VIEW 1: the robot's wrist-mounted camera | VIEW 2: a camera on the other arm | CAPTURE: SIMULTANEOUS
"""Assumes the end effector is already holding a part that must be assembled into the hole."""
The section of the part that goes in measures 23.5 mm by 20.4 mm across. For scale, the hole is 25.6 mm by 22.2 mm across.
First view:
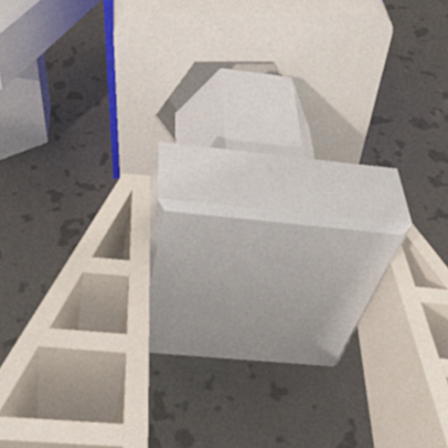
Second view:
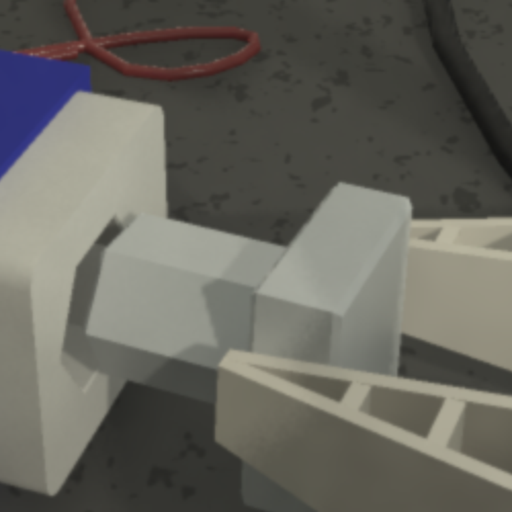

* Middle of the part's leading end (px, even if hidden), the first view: (243, 117)
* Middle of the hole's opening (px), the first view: (229, 116)
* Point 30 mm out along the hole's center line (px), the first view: (248, 244)
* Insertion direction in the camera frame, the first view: [-0.07, -0.75, 0.66]
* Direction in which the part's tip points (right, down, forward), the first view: [-0.03, -0.75, 0.67]
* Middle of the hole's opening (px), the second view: (99, 303)
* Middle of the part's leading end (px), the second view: (117, 290)
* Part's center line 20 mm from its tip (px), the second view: (244, 323)
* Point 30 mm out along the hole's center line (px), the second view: (295, 347)
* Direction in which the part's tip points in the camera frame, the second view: [-0.94, -0.17, 0.30]
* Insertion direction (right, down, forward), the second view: [-0.95, -0.15, 0.27]
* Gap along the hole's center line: 1.9 mm
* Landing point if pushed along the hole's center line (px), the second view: (105, 288)
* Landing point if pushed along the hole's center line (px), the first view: (242, 110)
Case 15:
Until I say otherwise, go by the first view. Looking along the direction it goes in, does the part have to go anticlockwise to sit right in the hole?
Yes
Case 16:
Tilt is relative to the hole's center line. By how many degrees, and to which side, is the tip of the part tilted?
2.5° to the right
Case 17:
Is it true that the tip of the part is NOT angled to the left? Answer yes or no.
yes
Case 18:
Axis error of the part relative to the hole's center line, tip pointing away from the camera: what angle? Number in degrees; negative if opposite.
+0.4
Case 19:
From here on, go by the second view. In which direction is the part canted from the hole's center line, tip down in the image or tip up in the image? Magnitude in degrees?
1.7° up
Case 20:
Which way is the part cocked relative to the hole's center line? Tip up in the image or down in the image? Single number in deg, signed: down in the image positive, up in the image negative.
-1.7
